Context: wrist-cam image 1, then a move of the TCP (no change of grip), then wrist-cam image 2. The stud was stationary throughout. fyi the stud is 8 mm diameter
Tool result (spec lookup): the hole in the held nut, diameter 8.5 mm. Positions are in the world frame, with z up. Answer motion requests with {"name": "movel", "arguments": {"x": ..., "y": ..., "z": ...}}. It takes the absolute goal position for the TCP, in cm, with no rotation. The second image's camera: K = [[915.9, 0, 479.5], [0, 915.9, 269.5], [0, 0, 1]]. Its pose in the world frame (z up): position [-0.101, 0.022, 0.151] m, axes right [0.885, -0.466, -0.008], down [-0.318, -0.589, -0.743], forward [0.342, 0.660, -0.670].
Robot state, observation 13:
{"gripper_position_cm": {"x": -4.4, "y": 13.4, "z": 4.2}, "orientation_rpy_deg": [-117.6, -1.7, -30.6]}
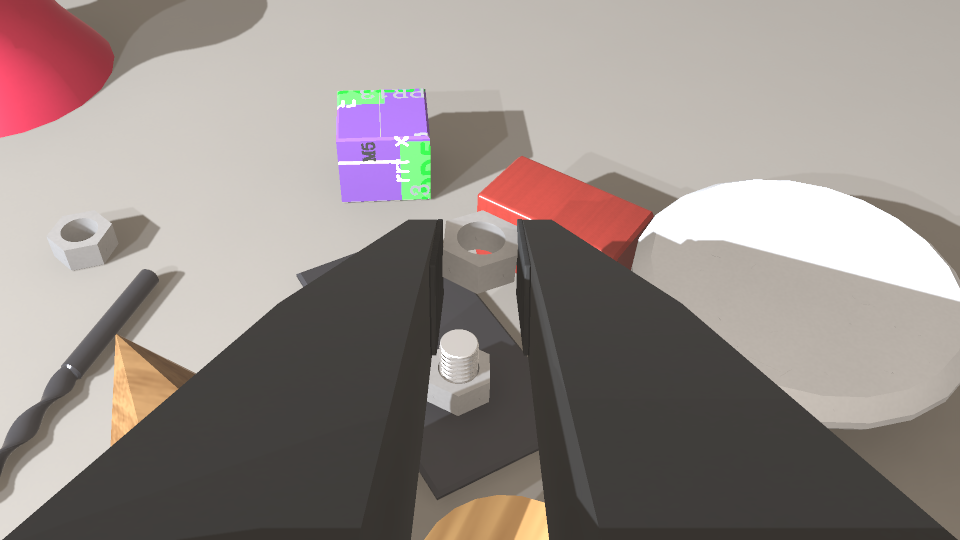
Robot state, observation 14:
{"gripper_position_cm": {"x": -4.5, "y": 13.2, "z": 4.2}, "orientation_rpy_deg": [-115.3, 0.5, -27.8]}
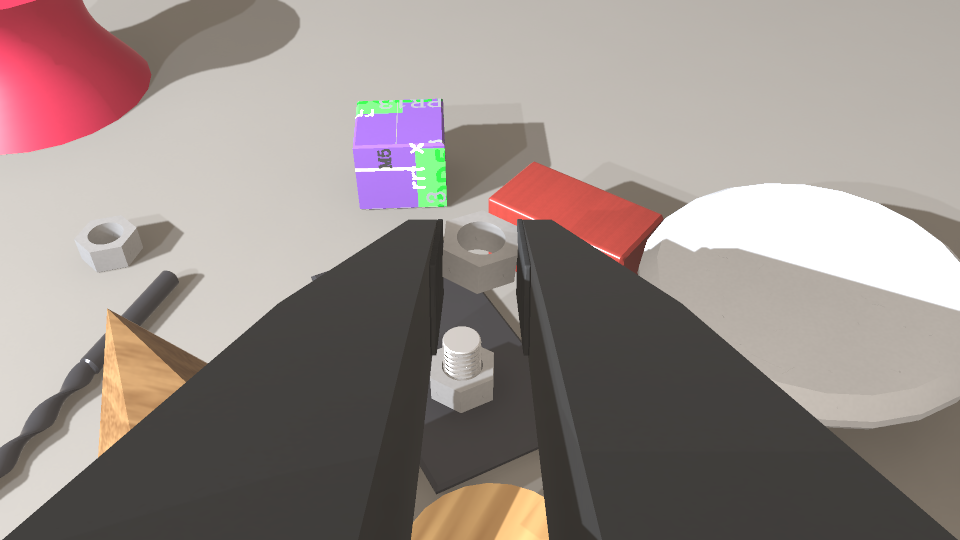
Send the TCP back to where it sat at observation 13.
{"name": "movel", "arguments": {"x": -4.4, "y": 13.4, "z": 4.2}}
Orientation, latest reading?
[-115.3, 0.5, -27.8]
